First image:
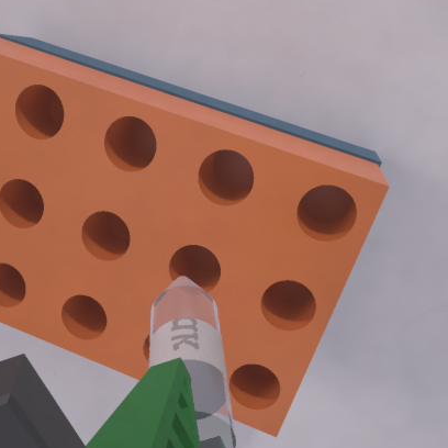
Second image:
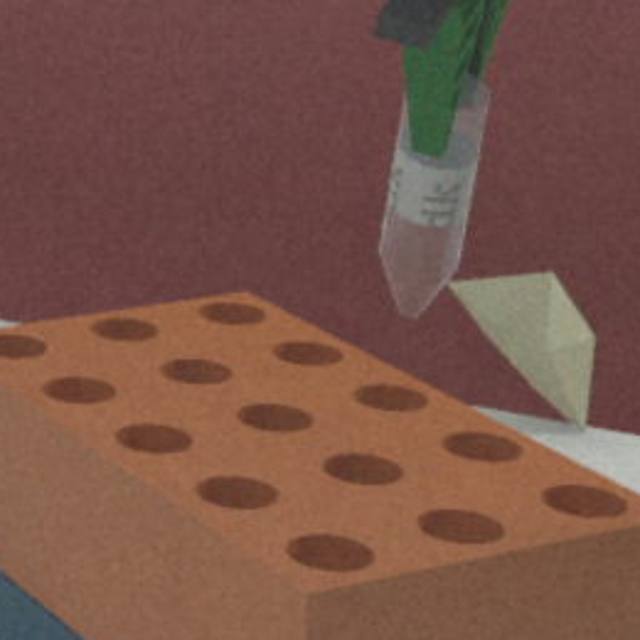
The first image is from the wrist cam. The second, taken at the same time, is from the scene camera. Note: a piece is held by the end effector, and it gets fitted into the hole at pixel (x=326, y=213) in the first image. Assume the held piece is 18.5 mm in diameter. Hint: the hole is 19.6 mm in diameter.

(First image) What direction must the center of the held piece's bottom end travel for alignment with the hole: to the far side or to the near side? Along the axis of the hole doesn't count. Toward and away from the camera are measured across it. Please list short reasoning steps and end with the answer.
The first image: tip at (182, 282), hole at (326, 213)
The second image: tip at (408, 312), hole at (584, 501)
Let g be the gap along the axis, d the offset away from the first image's camera, and s the offset to the right in the first image
s ≈ -33.5 mm
In the first image it looks 21.0 mm out along the axis: 0.22 g + 0.9 d + 0.37 s = 21.0
In the second image it looks 38.5 mm out along the axis: 0.93 g - 0.24 d - 0.28 s = 38.5
Solving: g = 38.5 mm, d = 27.7 mm
Answer: near side
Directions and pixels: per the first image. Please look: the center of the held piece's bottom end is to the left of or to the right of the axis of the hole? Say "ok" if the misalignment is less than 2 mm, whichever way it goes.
left
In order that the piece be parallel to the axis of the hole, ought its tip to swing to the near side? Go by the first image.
no
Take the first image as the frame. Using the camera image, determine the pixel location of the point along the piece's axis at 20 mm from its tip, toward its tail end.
(184, 321)
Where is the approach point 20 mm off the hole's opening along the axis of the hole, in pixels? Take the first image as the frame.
(326, 228)
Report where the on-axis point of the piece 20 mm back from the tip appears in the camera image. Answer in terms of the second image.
(420, 244)
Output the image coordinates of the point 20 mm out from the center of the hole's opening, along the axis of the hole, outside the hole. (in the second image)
(589, 419)
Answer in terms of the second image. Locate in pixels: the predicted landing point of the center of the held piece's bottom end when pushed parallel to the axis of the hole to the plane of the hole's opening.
(401, 465)
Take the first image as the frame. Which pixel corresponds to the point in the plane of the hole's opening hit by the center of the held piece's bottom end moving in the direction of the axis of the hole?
(207, 247)
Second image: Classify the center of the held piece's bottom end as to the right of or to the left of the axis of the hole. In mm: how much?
left, 42.3 mm
